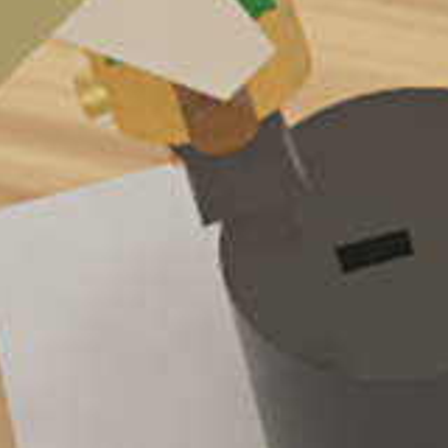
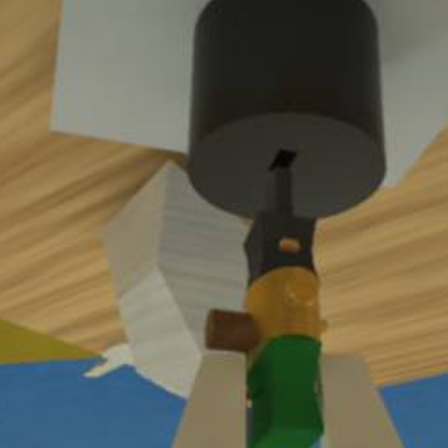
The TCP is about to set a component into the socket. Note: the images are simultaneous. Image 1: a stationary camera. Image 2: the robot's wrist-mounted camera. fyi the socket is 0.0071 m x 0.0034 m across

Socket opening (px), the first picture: (374, 251)
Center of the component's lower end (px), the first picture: (270, 241)
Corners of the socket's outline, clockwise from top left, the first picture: (333, 247), (406, 227), (415, 254), (342, 274)
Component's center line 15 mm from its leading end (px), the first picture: (230, 135)
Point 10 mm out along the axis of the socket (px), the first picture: (361, 182)
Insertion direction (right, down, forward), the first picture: [0.08, 0.63, 0.77]
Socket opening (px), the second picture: (282, 161)
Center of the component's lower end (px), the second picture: (277, 179)
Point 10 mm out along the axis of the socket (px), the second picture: (283, 211)
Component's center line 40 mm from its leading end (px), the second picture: (283, 416)
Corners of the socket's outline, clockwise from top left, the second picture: (279, 148), (298, 152), (285, 173), (267, 170)
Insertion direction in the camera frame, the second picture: [0.01, -0.92, 0.38]
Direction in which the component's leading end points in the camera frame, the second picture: [0.00, -0.89, 0.46]
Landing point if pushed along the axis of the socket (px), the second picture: (277, 126)
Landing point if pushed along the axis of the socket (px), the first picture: (286, 309)
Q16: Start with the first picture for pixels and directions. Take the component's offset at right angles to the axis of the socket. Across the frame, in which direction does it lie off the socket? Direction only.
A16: left
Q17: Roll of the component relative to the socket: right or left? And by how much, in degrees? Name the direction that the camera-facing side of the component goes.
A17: Right, 1 degree
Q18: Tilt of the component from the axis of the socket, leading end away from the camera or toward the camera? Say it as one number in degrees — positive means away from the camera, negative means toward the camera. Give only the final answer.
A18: 1
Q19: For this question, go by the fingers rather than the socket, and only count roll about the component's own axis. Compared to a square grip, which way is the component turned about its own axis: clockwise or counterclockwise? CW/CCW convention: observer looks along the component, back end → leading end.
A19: Clockwise
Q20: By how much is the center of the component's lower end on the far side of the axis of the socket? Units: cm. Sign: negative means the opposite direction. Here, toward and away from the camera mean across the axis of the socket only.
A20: -0.46
